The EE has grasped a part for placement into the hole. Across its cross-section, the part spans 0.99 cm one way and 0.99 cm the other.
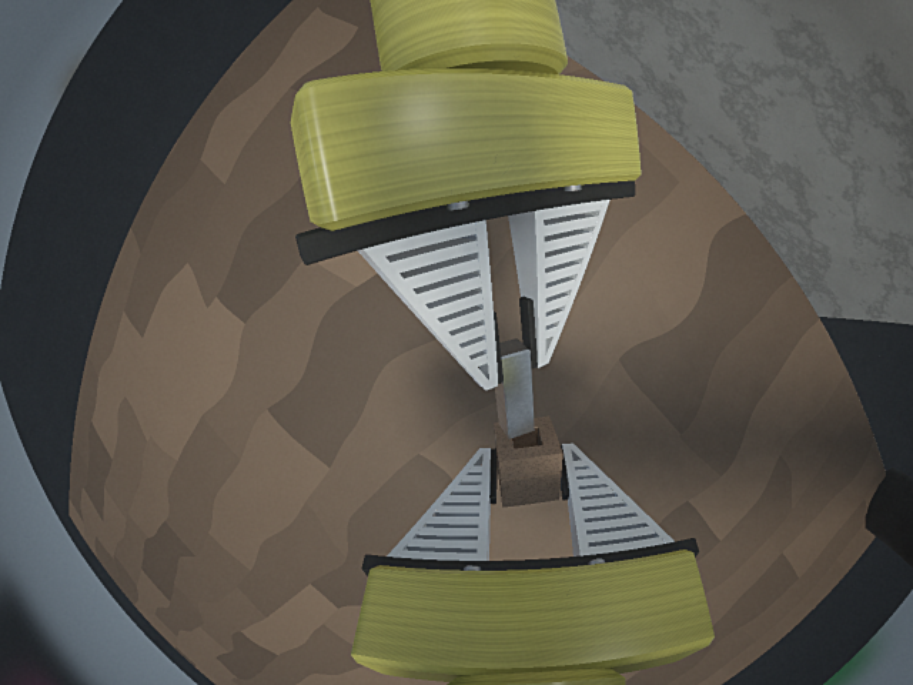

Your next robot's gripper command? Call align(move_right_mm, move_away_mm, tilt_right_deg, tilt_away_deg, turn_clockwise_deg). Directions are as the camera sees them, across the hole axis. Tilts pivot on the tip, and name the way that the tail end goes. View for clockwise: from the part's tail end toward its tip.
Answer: align(3.4, -0.7, 1, 2, 15)
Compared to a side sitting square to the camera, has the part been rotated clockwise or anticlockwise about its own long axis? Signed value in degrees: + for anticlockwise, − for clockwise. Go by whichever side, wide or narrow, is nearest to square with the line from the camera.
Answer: 20.3
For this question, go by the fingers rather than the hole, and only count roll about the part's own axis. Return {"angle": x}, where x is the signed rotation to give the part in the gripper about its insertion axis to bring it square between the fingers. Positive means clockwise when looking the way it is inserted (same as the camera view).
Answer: {"angle": -11.5}
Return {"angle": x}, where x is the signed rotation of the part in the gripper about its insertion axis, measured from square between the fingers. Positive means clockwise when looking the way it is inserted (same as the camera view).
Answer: {"angle": 11.5}
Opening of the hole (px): (526, 437)
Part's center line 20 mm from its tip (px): (512, 380)
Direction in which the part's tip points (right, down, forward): [0.15, 0.89, 0.43]
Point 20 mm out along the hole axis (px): (524, 390)
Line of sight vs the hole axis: 50.2°
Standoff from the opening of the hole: 4.0 mm
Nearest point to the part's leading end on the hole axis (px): (526, 428)
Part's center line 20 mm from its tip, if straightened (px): (514, 379)
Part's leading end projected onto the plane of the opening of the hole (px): (516, 436)
